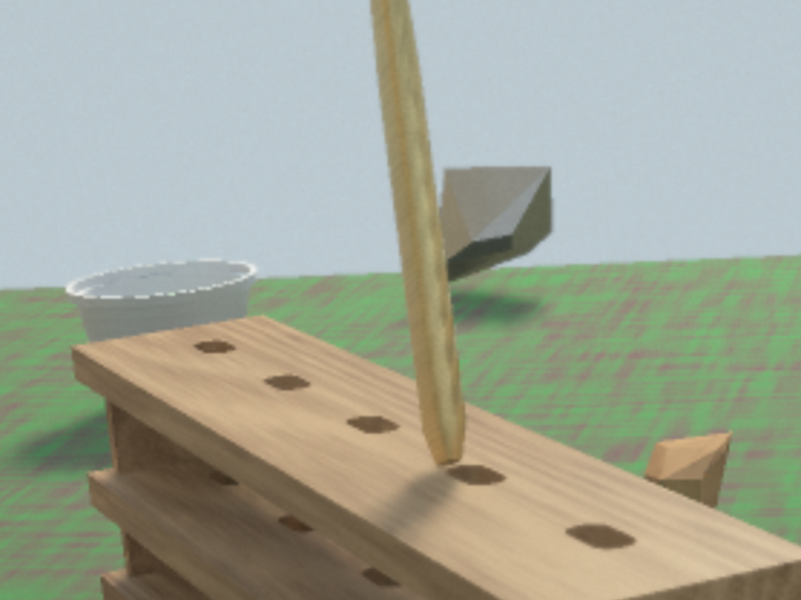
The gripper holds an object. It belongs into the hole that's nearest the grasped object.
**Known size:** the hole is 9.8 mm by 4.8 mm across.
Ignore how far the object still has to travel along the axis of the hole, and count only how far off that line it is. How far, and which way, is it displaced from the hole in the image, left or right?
3 mm left

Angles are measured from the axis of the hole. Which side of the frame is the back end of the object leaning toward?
Left

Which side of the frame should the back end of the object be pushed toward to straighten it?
Right

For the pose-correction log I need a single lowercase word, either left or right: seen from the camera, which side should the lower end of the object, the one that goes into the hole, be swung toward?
left

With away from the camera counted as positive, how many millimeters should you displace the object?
-2 mm

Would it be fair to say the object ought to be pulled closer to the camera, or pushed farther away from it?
pulled

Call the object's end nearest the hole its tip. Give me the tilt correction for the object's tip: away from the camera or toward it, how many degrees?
Away from the camera, 22°

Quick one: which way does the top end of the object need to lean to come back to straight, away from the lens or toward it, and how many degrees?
Toward the lens, 22°

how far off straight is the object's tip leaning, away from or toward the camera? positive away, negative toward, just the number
-22°
